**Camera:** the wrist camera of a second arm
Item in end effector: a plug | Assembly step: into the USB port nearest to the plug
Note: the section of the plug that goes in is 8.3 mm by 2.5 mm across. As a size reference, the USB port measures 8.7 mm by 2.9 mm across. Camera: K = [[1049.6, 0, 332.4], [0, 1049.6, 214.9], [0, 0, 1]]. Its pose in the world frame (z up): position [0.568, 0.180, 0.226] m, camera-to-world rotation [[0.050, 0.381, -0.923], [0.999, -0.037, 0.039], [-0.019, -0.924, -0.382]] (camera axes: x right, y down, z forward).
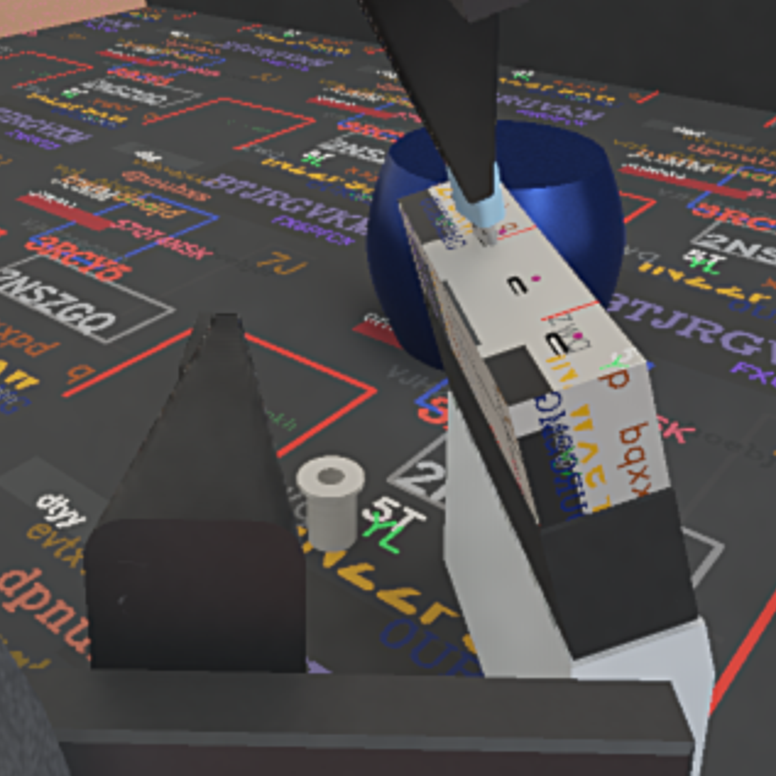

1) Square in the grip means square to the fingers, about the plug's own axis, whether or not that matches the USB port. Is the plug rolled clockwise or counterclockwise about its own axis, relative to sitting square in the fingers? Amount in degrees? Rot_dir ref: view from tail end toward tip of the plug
Can't tell exactly from this view: somewhere between 4.0° counterclockwise and 36.0° counterclockwise. I'd look again from closer, or from another side.
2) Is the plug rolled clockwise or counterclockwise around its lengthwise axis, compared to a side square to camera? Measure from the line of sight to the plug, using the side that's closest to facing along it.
Counterclockwise
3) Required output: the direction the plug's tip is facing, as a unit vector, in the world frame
[-0.18, 0.23, -0.96]
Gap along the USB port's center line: 1 mm
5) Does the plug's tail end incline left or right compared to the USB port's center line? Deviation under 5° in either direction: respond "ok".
ok
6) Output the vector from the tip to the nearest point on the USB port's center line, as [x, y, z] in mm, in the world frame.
[-2.0, 0.1, 0.1]
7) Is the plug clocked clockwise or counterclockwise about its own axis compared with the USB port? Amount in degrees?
Can't tell exactly from this view: probably between 5.0° clockwise and 27.0° counterclockwise. A closer look or another angle would help.
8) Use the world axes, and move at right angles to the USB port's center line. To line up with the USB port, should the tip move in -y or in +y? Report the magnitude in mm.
0 mm
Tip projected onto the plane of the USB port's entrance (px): [486, 241]
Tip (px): [485, 238]
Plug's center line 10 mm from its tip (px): [478, 203]
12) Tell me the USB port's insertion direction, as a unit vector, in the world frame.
[-0.02, 0.26, -0.96]
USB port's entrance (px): [485, 238]
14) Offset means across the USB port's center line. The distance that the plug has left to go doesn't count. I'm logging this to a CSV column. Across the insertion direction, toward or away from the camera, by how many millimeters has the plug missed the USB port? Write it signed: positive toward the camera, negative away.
2
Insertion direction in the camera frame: [0.28, 0.87, 0.40]
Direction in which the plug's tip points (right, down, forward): [0.24, 0.81, 0.54]
